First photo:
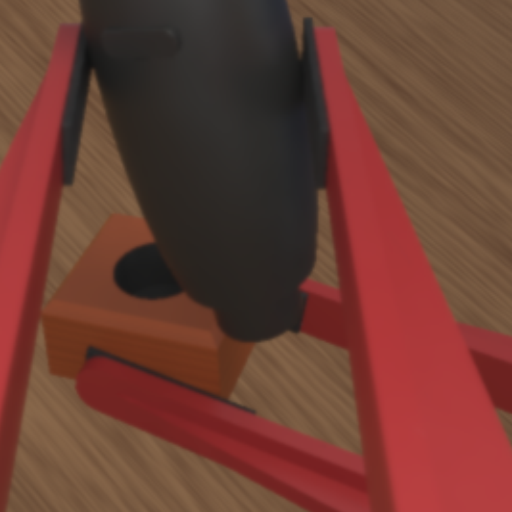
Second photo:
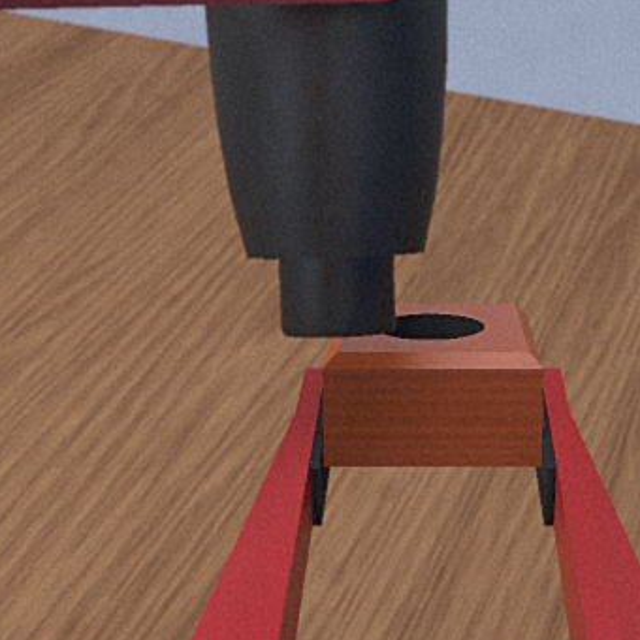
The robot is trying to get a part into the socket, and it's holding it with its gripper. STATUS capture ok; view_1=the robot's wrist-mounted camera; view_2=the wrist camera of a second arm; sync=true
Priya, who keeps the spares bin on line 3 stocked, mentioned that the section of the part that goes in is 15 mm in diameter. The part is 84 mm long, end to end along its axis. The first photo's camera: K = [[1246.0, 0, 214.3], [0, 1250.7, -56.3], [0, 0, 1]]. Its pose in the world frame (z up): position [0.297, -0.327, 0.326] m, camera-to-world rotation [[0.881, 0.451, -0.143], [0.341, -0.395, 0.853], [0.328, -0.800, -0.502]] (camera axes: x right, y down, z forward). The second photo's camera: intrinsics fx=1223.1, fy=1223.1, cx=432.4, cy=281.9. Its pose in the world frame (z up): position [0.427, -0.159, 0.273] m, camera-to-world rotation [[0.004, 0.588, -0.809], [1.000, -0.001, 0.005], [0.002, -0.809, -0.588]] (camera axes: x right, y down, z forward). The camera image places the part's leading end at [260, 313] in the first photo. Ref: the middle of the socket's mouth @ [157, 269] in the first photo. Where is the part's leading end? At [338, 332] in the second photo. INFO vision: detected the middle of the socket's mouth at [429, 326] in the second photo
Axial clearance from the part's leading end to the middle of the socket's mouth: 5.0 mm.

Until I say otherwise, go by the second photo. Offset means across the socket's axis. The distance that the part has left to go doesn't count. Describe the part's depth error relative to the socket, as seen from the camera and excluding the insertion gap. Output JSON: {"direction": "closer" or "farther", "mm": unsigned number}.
{"direction": "closer", "mm": 23.5}
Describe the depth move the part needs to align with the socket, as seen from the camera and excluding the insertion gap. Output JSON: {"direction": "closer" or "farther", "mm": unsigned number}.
{"direction": "farther", "mm": 23.5}
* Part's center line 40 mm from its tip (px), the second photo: [327, 23]
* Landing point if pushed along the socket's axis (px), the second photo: [339, 369]
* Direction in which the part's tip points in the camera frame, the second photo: [0.03, 1.00, 0.05]
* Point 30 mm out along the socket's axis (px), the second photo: [429, 126]
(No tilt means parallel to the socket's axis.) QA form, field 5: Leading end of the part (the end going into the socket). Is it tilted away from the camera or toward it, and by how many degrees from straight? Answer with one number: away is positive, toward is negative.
-9°
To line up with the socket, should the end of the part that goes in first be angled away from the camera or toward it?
away
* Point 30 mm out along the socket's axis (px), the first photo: [143, 129]
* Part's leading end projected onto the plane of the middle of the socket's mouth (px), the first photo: [261, 337]
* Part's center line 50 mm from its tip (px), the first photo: [194, 52]
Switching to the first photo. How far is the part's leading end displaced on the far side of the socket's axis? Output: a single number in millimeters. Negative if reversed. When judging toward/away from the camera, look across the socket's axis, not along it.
-20.4
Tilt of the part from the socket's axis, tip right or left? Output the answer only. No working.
Right
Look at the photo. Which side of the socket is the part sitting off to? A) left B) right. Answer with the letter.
B
